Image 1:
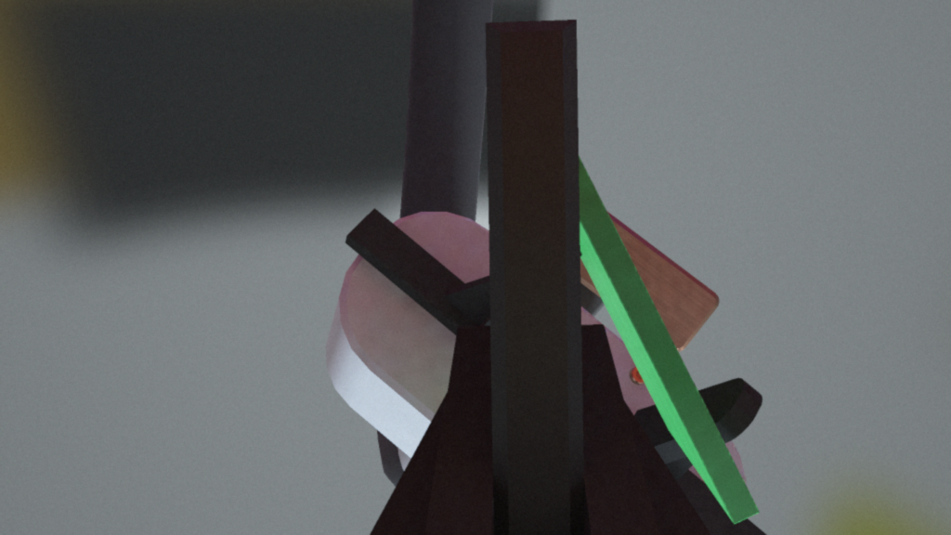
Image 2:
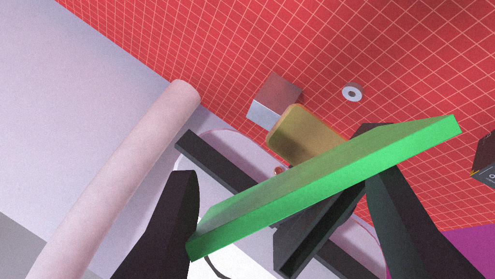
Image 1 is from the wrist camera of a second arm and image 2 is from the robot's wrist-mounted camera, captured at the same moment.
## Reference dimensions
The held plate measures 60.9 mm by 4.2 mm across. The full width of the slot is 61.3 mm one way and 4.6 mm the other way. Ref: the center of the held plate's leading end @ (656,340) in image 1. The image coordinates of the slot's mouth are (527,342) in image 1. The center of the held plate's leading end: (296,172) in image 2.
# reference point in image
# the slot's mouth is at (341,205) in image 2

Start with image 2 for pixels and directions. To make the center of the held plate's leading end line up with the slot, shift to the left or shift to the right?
Right
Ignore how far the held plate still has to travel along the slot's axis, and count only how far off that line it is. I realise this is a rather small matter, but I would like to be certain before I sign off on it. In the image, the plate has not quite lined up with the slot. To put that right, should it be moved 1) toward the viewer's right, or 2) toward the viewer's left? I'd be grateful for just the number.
1
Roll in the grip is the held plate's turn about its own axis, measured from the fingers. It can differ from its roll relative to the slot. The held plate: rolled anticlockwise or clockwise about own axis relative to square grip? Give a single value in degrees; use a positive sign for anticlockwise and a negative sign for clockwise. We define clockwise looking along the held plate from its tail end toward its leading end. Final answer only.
23
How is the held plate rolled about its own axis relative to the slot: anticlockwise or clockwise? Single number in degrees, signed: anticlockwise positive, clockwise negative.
-26
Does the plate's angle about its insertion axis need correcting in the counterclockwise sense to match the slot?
Yes.
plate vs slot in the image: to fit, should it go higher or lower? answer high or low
low
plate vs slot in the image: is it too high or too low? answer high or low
high
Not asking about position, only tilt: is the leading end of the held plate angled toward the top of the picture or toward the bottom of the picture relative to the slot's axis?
Down
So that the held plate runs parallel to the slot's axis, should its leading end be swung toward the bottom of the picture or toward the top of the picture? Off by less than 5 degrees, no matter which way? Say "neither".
neither
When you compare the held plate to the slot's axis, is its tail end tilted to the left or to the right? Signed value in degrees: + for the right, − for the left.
3
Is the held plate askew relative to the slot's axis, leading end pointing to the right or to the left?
Left
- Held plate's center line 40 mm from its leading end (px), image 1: (617,304)
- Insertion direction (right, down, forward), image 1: [-0.06, 0.01, -1.00]
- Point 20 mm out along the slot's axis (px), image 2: (354,220)
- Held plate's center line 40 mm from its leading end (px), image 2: (317,185)
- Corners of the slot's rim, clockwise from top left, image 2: (394,129), (405,137), (290,278), (279,270)
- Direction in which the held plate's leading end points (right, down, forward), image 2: [0.02, 0.02, 1.00]
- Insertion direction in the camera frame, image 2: [0.06, -0.04, 1.00]
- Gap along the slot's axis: 4.1 mm
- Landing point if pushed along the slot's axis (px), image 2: (295,171)
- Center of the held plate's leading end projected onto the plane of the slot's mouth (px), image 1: (662,344)
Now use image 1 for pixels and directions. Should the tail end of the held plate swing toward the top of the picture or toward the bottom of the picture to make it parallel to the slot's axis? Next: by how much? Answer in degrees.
Down, 4 degrees
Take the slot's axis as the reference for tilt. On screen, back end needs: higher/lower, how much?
Lower, 4°
